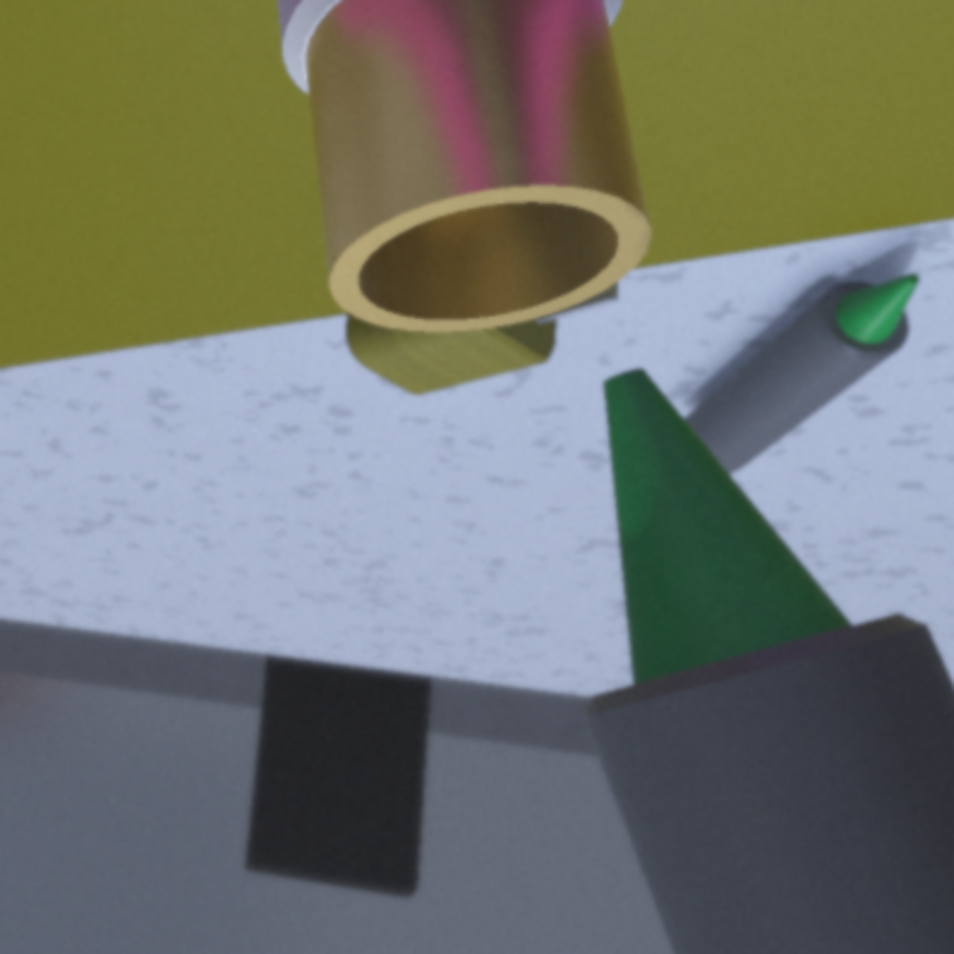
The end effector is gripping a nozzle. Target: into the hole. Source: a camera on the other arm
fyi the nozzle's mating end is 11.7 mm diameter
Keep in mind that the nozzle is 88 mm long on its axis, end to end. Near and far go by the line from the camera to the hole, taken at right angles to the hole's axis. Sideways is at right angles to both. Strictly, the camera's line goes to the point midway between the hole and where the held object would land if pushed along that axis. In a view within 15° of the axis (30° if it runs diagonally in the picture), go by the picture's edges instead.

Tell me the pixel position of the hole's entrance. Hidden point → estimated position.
(485, 265)
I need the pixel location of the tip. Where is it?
(623, 375)
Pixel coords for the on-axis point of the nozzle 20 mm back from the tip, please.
(757, 696)
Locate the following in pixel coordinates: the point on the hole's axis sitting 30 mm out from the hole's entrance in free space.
(551, 700)
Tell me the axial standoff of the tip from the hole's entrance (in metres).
0.0118
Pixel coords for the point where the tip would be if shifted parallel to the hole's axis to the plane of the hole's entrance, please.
(591, 205)
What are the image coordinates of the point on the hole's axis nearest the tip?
(509, 425)
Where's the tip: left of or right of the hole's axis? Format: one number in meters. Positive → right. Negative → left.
0.0069
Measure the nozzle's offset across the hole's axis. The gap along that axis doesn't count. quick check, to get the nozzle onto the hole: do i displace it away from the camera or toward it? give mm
away from the camera, 5.4 mm
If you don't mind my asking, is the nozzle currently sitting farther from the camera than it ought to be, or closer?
closer
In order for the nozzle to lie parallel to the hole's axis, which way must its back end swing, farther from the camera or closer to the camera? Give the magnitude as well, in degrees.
12 deg closer
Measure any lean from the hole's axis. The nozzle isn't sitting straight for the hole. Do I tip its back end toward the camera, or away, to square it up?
Toward
